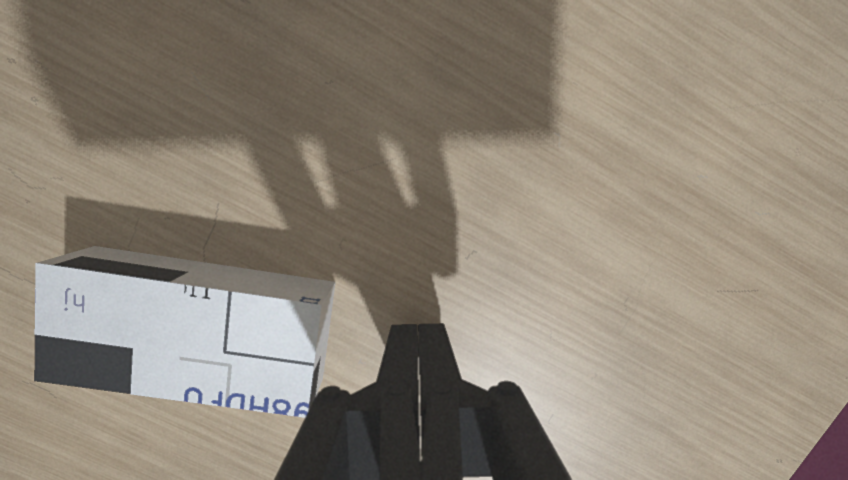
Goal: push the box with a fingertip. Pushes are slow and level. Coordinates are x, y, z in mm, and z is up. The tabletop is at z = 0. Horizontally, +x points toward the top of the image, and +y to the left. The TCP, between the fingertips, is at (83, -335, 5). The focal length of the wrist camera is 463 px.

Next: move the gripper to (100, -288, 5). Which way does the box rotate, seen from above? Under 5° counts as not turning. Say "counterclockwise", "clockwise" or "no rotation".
counterclockwise

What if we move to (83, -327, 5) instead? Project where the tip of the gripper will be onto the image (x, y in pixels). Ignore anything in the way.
(392, 348)

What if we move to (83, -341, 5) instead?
(433, 348)

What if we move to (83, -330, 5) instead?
(401, 348)

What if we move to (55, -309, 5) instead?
(342, 426)
